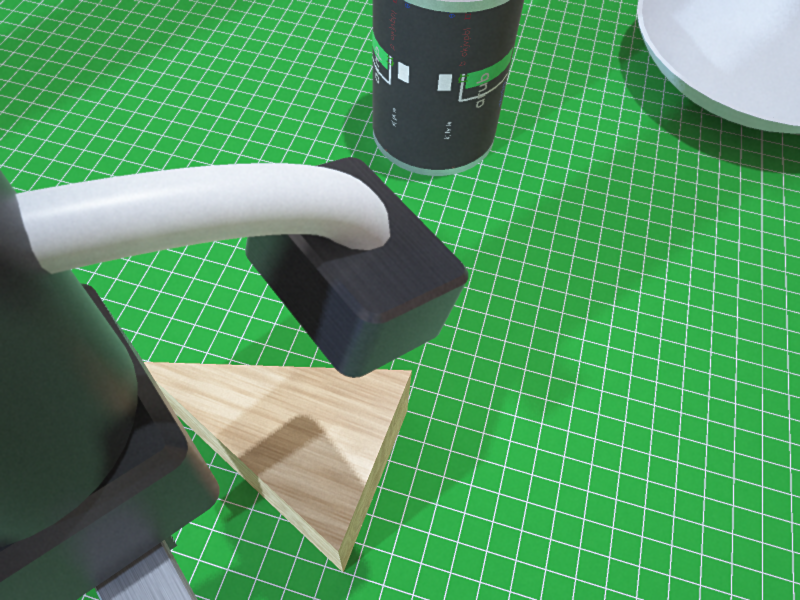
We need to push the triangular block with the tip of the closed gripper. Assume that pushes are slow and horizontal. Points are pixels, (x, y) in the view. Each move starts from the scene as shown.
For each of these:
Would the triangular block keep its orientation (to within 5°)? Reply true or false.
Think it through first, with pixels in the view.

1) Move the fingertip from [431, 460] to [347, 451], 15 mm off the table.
Center of mass: [299, 441]
The line of the push goes through the center of mass.
That leaves almost no lever to turn it.
Answer: true

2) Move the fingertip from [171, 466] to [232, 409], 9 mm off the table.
Center of mass: [299, 441]
Looking along the push, its line passes 37 mm left of the center of mass.
Pushing on the left turns it clockwise.
Answer: false

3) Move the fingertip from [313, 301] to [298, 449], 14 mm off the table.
Center of mass: [299, 441]
Looking along the push, its line passes 1 mm right of the center of mass.
That leaves almost no lever to turn it.
Answer: true
